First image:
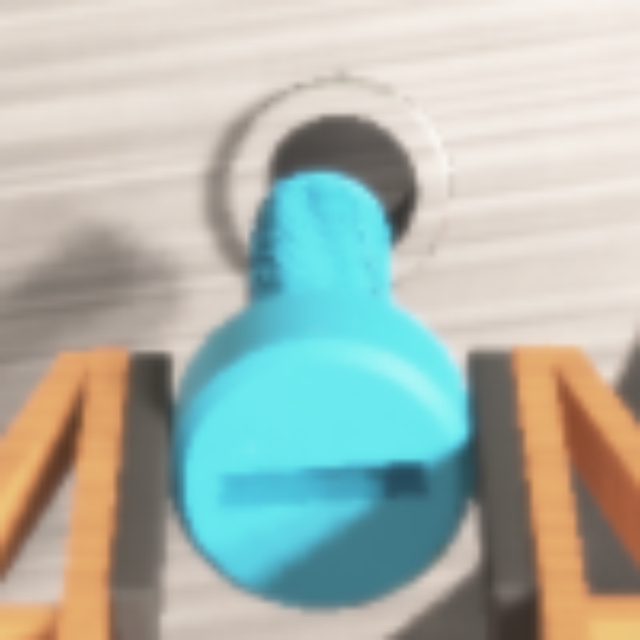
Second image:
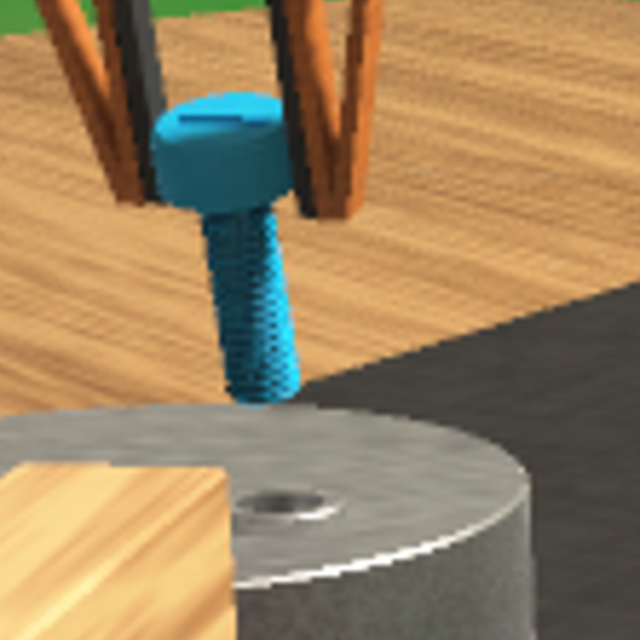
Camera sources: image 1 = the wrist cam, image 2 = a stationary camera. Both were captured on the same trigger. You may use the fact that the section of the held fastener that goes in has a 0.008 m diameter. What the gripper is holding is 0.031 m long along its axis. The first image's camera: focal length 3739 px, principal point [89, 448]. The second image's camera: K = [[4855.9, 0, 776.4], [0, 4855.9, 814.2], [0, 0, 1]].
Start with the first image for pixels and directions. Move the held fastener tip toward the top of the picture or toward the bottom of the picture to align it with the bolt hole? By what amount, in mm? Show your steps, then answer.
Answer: Tip at [318, 234], bolt hole at [339, 192]
Gap along the axis ≈ 12.2 mm
Pushed straight in, it lands at [324, 202]
Its miss has a component of 10.4 px toward the bottom of the picture
Scale that way ≈ 16.52 px/mm
Offset = 10.4 / 16.52 = 0.6 mm
=> Up, 0.6 mm
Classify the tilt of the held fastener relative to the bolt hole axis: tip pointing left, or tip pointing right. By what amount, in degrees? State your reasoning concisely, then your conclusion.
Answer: Tip at [318, 234]
30 mm back along its center line: [321, 477]
If it were straight, that would be at [302, 330]
The difference has a component of 20.5 px right
At about 20.28 px/mm, that's 20.5 / 20.28 = 1.0 mm
Its tail end leans asin(1.0 / 30) = 2° that way, so its tip points left
=> Left, 2 degrees
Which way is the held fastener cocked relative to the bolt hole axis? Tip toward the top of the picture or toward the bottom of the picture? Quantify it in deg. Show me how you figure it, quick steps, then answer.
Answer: Tip at [318, 234]
30 mm back along its center line: [321, 477]
If it were straight, that would be at [302, 330]
The difference has a component of 150.9 px toward the bottom of the picture
At about 19.84 px/mm, that's 150.9 / 19.84 = 7.6 mm
Its tail end leans asin(7.6 / 30) = 15° that way, so its tip points toward the top of the picture
=> Up, 15 degrees
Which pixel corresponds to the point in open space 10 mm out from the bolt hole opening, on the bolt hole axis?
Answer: [335, 217]
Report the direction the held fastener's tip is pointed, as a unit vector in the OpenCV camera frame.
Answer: [0.05, -0.45, 0.89]
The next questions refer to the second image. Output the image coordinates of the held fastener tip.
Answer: [264, 389]
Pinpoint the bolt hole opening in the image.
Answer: [280, 502]
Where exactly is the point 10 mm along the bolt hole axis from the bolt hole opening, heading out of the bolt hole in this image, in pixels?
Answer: [276, 409]
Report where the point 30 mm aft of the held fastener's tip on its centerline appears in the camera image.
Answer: [223, 127]
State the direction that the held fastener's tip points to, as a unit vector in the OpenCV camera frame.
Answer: [0.08, 0.85, 0.53]
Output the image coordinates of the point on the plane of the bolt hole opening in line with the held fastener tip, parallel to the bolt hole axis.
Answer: [270, 502]
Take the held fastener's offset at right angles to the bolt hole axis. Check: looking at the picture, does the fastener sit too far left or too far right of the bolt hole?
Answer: Too far left
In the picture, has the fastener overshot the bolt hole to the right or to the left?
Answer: It has overshot to the left.
